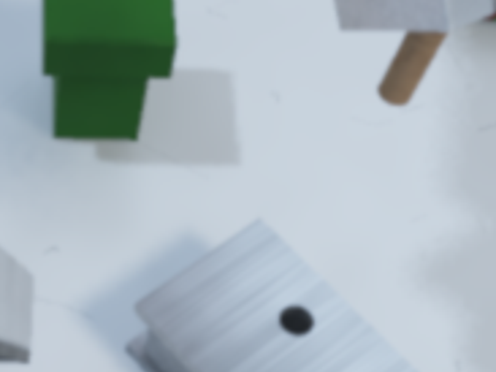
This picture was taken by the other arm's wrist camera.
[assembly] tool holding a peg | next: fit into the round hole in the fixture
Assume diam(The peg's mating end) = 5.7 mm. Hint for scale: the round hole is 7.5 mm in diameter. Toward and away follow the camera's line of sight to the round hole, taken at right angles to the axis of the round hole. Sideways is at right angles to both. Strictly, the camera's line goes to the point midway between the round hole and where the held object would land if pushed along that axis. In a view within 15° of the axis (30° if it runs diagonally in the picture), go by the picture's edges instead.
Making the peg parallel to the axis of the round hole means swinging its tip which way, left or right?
right
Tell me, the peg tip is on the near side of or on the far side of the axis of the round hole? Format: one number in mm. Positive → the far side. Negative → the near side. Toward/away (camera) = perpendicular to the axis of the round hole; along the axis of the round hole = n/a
+1
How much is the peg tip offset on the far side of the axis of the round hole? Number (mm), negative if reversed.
+1
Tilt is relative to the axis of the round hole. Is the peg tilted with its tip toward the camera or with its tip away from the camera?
It's tilted 5.9° with its tip toward the camera.
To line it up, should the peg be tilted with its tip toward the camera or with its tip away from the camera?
Tilt it 5.9° with its tip away from the camera.
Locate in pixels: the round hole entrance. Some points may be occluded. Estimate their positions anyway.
[296, 320]
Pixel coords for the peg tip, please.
[394, 93]
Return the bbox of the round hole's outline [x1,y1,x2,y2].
[278, 305, 314, 336]
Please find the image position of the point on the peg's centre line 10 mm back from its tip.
[418, 48]
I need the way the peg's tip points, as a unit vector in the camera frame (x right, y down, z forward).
[-0.15, 0.50, 0.85]
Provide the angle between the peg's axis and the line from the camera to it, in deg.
49.1
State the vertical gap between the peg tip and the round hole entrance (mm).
71
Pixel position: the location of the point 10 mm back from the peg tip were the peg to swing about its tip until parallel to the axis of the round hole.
[412, 51]
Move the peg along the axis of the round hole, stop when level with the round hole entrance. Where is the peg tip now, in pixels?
[298, 316]
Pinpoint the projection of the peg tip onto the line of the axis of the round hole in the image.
[392, 98]
